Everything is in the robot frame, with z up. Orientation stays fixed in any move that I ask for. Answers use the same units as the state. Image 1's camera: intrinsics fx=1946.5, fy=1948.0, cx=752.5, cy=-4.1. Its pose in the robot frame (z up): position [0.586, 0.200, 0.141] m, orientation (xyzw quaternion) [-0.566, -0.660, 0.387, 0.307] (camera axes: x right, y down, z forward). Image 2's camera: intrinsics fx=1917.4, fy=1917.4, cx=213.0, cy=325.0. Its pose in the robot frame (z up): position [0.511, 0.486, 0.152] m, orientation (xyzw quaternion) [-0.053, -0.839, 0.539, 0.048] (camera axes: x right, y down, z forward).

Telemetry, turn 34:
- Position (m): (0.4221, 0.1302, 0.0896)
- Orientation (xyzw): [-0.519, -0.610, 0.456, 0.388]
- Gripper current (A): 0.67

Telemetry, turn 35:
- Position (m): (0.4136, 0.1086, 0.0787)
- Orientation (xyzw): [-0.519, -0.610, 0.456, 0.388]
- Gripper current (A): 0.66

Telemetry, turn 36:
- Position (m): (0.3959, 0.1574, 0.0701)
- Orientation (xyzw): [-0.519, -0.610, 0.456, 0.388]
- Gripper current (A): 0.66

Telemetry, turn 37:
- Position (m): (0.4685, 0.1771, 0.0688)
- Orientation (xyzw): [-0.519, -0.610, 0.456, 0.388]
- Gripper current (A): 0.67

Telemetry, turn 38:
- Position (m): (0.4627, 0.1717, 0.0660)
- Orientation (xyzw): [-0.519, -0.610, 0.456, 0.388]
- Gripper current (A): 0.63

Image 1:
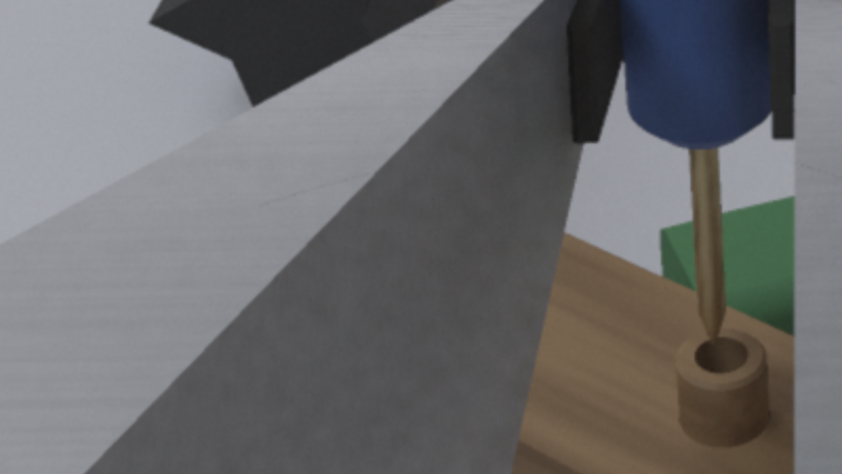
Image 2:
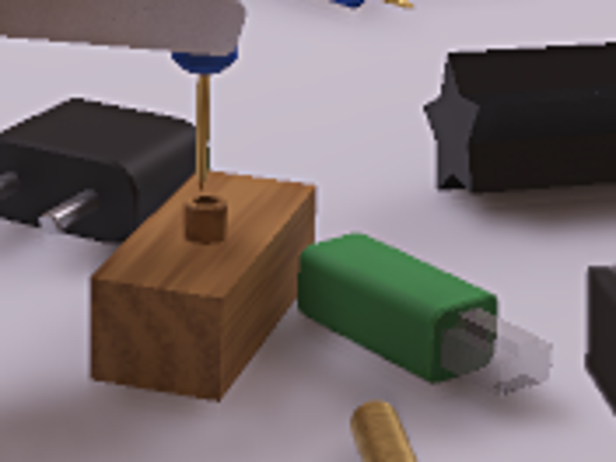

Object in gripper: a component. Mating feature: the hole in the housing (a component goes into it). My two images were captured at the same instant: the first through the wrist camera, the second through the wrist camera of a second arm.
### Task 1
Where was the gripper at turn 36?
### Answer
(0.3959, 0.1574, 0.0701)
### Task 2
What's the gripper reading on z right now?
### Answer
0.0660 m
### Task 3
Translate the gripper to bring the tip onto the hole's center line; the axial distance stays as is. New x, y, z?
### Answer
(0.4620, 0.1721, 0.0660)
